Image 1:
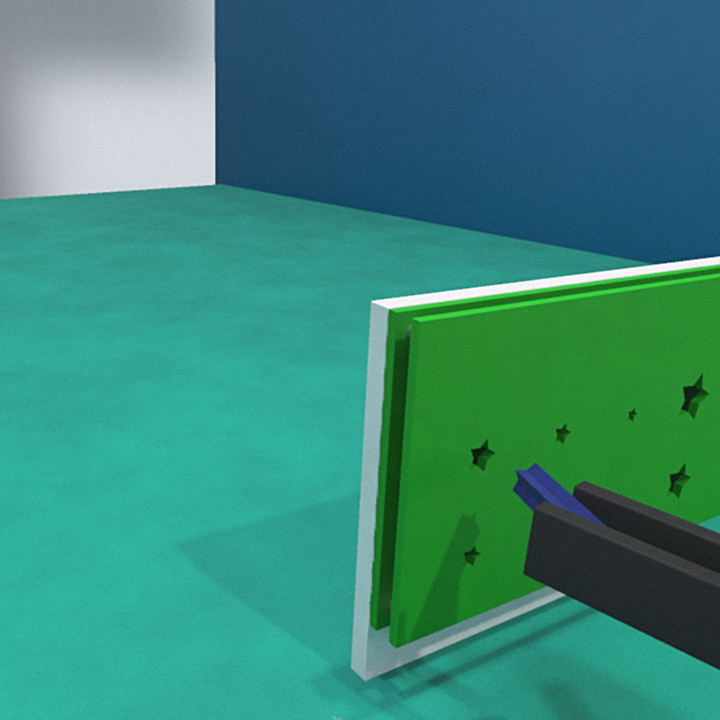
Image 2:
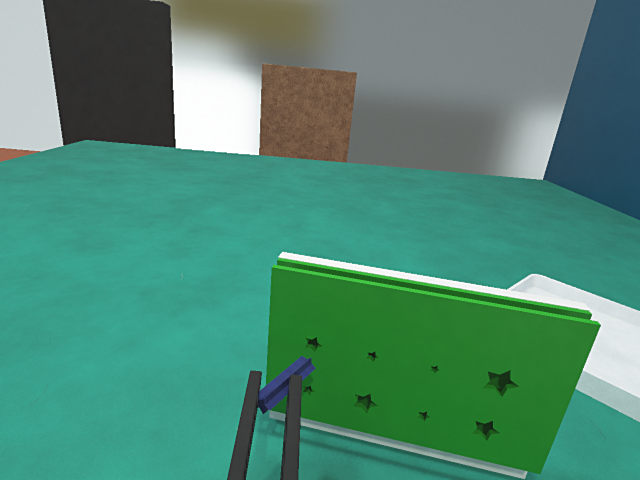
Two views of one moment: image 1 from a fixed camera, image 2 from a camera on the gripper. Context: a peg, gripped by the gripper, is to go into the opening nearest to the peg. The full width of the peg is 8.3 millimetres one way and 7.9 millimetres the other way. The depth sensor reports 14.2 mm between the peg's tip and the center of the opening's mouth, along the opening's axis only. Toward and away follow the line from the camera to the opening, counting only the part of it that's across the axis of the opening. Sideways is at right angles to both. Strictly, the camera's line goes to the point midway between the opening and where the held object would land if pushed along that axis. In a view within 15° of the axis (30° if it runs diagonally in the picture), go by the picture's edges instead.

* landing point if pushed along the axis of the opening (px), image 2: (315, 344)
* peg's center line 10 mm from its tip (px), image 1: (546, 497)
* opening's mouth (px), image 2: (312, 344)
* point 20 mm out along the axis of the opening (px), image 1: (542, 489)
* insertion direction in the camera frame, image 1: [-0.57, -0.28, 0.77]
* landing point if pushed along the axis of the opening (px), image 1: (484, 455)
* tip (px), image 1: (526, 478)

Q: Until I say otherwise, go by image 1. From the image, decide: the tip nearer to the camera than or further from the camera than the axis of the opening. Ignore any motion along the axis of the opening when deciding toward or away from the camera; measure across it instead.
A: further

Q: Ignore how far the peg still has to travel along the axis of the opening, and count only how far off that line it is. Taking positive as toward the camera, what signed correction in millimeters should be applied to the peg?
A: +0.9 mm
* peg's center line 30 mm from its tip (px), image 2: (264, 401)

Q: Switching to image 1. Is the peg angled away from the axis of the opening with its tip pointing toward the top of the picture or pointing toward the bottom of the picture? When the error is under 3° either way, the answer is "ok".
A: up

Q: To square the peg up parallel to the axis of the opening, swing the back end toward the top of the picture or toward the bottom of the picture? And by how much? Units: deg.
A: up, 9°
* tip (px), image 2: (308, 363)
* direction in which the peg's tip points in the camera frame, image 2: [0.53, -0.24, 0.81]

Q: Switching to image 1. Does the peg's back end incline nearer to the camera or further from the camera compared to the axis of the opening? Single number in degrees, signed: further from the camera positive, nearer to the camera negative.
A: -18
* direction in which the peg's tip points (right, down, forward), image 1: [-0.25, -0.29, 0.92]
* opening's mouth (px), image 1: (481, 456)

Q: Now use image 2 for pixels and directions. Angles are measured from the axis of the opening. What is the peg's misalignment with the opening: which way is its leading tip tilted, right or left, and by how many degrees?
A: Right, 20 degrees

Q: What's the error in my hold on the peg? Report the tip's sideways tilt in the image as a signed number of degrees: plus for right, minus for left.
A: 20°
